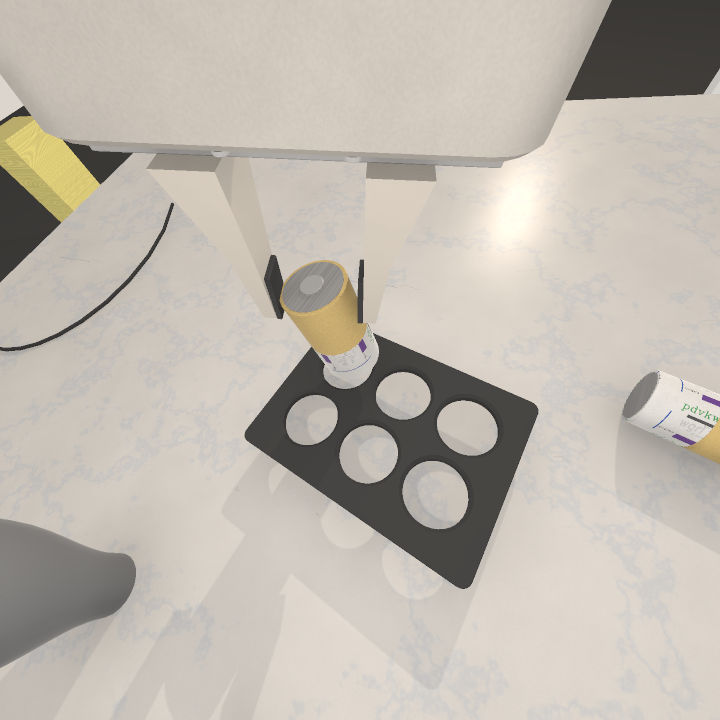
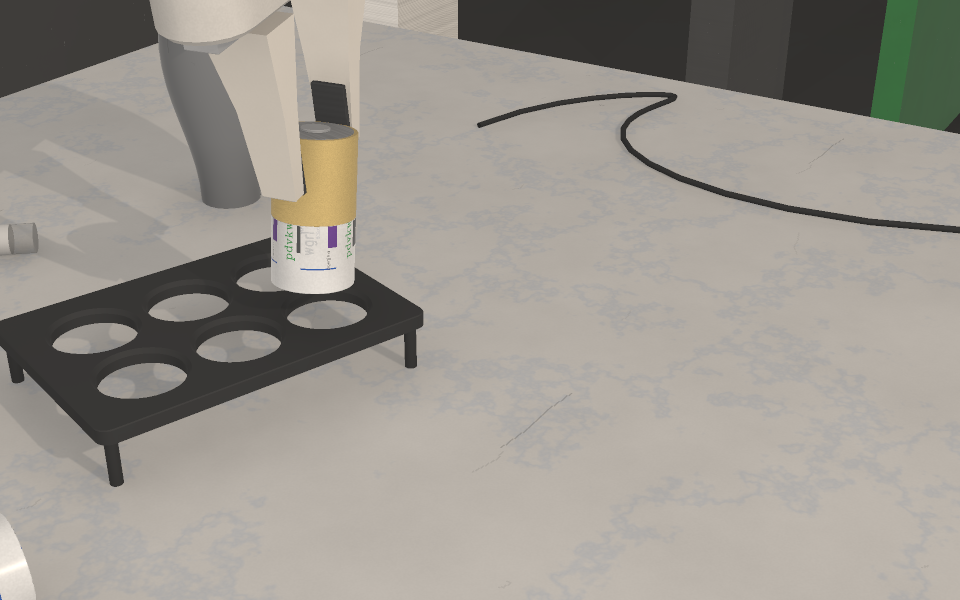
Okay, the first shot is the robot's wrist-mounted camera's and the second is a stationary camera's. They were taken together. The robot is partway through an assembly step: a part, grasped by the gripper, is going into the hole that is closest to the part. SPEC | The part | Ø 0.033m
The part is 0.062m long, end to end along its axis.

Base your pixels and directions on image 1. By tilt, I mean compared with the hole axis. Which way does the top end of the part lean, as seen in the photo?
Left

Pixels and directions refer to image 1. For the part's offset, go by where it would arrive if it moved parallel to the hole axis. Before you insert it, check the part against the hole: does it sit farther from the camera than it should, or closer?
Closer

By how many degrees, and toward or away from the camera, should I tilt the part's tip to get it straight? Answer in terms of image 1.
3 degrees, away from the camera.

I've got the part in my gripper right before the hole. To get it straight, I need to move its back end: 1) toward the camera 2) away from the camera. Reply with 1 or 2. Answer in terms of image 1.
1

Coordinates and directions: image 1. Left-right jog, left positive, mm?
5 mm

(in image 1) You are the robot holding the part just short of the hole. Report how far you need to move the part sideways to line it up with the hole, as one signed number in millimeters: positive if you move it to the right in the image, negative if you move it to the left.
-5 mm
